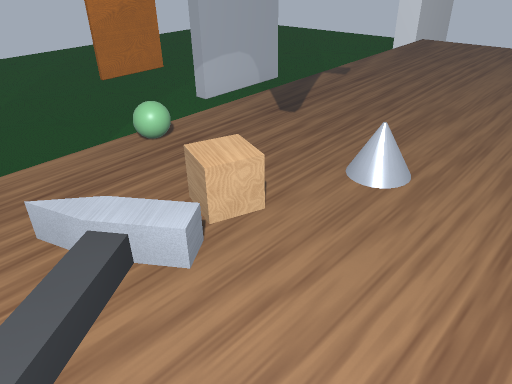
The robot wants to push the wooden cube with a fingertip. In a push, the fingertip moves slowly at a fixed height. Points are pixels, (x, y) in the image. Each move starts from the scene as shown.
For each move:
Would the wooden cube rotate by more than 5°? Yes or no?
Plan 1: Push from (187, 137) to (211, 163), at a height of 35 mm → Yes
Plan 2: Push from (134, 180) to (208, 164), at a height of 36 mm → No
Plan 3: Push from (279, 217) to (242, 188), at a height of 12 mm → Yes
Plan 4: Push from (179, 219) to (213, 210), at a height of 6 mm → Yes
